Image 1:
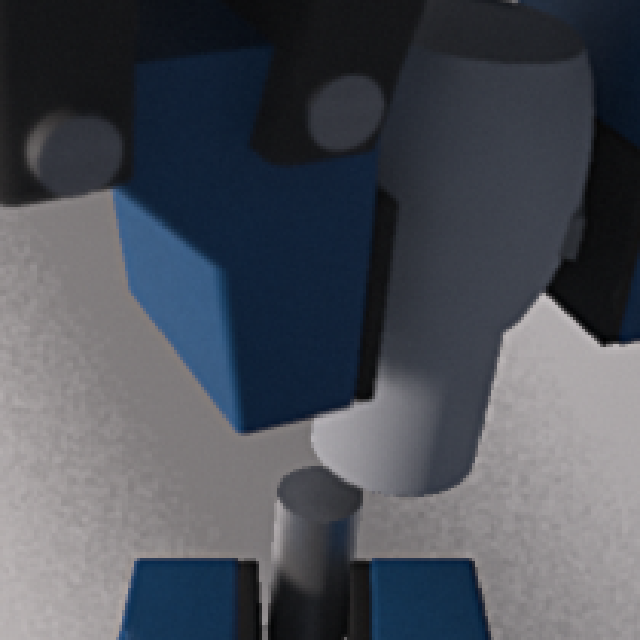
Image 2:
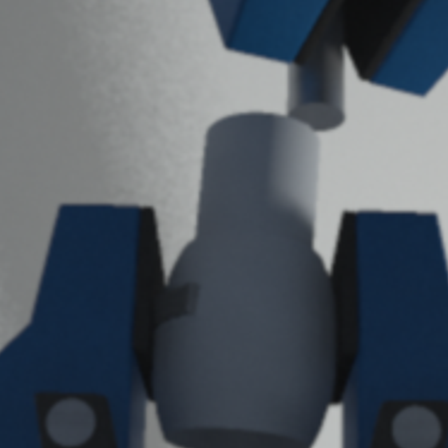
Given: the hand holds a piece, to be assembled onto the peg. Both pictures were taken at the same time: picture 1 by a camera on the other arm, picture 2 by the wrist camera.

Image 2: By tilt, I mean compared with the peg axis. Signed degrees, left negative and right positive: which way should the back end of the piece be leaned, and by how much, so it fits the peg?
+3°
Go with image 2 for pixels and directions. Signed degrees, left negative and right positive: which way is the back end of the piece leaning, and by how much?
-3°
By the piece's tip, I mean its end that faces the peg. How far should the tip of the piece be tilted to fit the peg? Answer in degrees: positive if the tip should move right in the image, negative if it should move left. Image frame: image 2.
-3°
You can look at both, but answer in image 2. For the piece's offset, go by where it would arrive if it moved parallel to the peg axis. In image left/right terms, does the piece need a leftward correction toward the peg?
No
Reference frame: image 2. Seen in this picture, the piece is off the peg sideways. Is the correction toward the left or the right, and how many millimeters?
Toward the right, 6.0 mm
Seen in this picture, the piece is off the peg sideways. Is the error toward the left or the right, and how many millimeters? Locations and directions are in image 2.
Toward the left, 6.0 mm
